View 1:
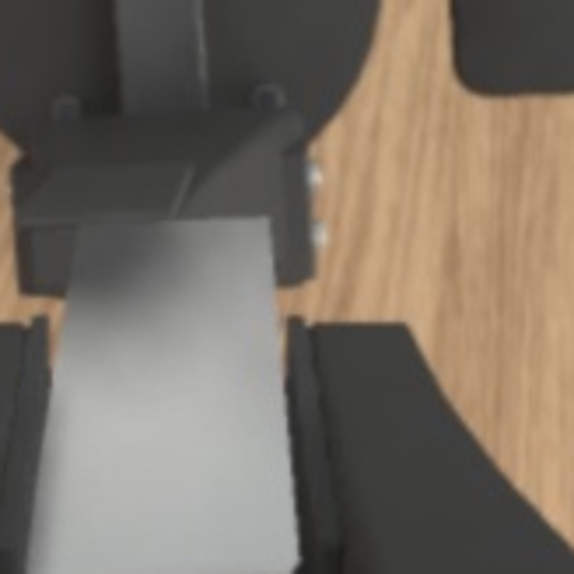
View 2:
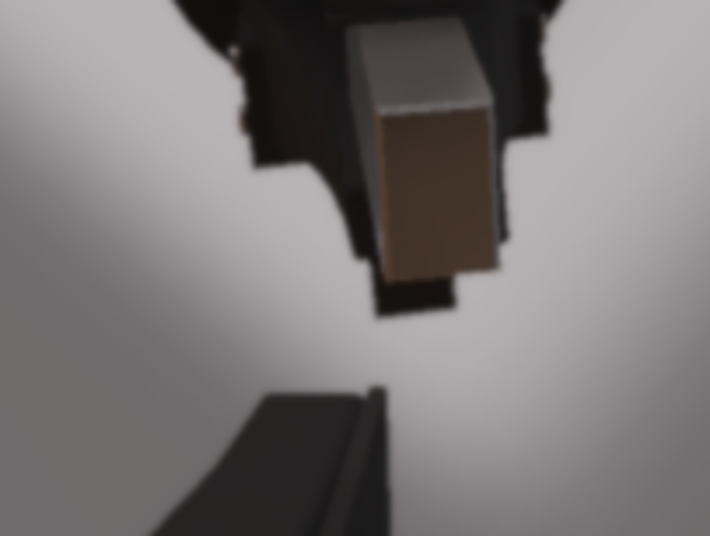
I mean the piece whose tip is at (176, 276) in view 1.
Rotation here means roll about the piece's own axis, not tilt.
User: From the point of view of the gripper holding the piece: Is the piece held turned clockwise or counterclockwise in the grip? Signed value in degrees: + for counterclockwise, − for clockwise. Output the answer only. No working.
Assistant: +2
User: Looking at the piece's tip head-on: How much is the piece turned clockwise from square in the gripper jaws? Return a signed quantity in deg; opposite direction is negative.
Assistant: +2
